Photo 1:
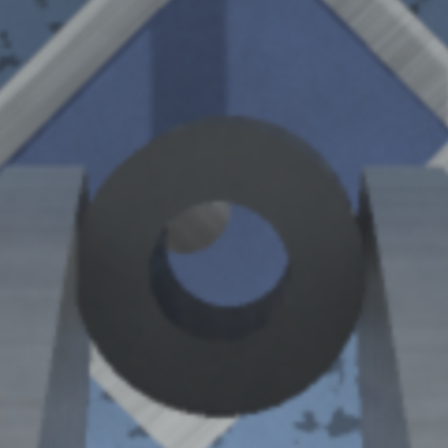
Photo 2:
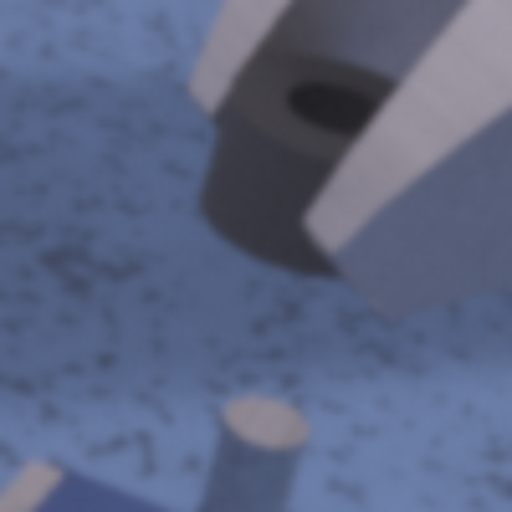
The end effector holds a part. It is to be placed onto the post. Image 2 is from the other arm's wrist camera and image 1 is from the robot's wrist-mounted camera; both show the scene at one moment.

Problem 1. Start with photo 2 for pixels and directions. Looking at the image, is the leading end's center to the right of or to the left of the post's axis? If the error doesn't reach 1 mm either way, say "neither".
Left
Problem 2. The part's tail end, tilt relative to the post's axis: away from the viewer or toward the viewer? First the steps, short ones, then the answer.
If it were straight, the part would be seen about 63° from end-on
It's seen about 60° from end-on
Its tail end leans 63 - 60 = 3° toward the viewer, so its leading end points away from the viewer
So: Toward
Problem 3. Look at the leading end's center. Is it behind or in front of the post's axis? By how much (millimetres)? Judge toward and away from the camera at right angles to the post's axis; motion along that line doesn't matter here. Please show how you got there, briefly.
Leading end at [301, 220], post at [267, 422]
Gap along the axis ≈ 22.4 mm
Pushed straight on, it lands at [252, 398]
Its miss has a component of 18.5 px away from the viewer
Scale that way ≈ 4.93 px/mm
Offset = 18.5 / 4.93 = 3.8 mm
So: Behind, 3.8 mm
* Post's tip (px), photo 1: [184, 207]
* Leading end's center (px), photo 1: [228, 244]
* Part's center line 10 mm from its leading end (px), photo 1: [221, 264]
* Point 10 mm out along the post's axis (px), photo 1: [180, 221]
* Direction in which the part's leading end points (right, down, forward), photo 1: [0.05, -0.03, 1.00]
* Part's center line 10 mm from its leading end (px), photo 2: [327, 137]
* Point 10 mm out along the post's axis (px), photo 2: [289, 344]
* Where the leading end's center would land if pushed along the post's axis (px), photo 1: [227, 209]
